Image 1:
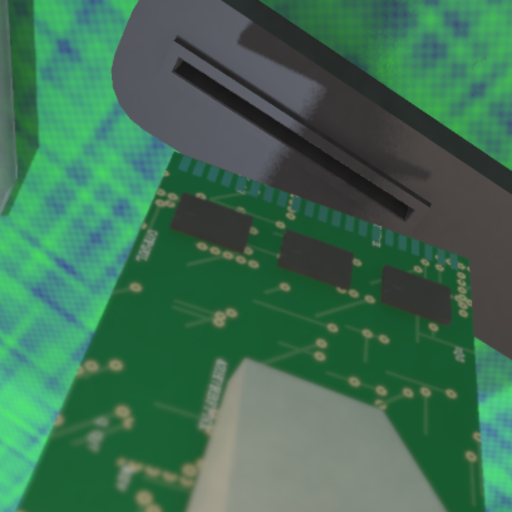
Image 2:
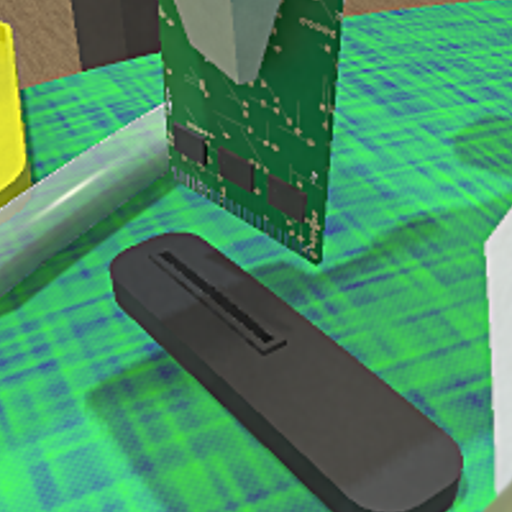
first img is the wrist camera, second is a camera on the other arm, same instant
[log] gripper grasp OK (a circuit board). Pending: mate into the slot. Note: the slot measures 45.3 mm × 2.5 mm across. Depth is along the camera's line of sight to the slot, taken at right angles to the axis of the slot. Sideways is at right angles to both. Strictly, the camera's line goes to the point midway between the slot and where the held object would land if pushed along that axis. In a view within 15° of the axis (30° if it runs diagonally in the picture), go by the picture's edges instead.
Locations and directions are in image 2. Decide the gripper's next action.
Swing the circuit board's rear end 2.2° to the left and 7.0° further from the camera, pivoting on its leading end. Roll it 9.9° clockwise, as seen from its rear end. Shift the circuit board 8 mm to the left and 4 mm further from the camera. Then push it straight in.
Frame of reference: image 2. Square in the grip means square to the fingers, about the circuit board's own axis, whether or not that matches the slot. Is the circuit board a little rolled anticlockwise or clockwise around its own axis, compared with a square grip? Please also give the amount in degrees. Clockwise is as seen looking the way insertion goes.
10.0° anticlockwise
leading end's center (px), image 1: (323, 210)
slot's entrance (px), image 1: (296, 142)
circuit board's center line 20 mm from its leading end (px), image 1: (309, 298)
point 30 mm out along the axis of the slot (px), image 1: (251, 230)
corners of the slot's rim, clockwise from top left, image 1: (179, 58), (413, 210), (405, 221), (173, 71)
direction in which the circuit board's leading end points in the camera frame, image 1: [0.12, -0.69, 0.71]
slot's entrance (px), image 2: (212, 292)
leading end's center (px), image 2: (241, 217)
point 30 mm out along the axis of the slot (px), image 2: (202, 183)
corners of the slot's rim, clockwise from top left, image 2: (158, 253), (166, 249), (274, 338), (265, 342)
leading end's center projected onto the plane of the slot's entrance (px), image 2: (246, 299)
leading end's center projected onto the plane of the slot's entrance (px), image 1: (348, 144)
